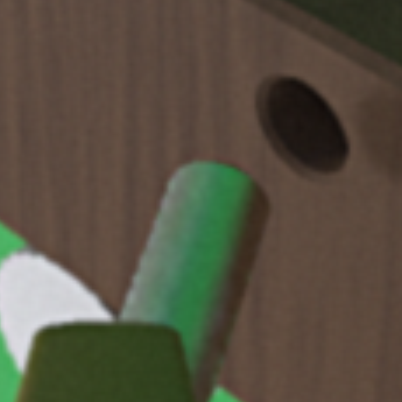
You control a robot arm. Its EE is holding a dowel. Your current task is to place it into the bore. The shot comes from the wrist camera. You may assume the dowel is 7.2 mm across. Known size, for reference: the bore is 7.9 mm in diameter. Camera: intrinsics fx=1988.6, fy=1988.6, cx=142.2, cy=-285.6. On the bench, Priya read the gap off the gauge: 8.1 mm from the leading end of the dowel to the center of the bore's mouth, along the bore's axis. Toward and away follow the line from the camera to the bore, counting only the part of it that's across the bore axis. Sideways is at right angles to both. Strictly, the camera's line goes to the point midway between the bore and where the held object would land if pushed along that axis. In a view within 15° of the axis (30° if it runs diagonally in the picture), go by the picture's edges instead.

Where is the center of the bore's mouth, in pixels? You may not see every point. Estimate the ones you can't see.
(301, 129)
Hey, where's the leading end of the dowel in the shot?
(224, 185)
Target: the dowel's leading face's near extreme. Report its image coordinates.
(242, 169)
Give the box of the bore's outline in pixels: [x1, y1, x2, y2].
[261, 80, 343, 177]
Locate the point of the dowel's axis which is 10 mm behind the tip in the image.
(184, 302)
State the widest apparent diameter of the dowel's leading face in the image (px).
72
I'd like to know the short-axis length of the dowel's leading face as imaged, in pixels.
44
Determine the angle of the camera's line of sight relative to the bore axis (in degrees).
54
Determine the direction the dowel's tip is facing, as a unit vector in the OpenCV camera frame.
[0.30, -0.60, 0.74]
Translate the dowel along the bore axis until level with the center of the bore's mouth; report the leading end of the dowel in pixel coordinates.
(301, 128)
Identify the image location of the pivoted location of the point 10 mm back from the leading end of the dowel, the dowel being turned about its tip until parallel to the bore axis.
(122, 261)
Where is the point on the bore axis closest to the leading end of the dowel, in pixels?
(225, 185)
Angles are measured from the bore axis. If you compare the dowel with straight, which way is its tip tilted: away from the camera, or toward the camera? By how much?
Away from the camera, 9 degrees
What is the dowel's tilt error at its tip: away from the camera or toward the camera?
The tip is off by 9° away from the camera.
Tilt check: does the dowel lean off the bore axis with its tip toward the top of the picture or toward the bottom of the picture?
Up
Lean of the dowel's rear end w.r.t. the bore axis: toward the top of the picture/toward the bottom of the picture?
Down
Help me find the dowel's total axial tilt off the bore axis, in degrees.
28
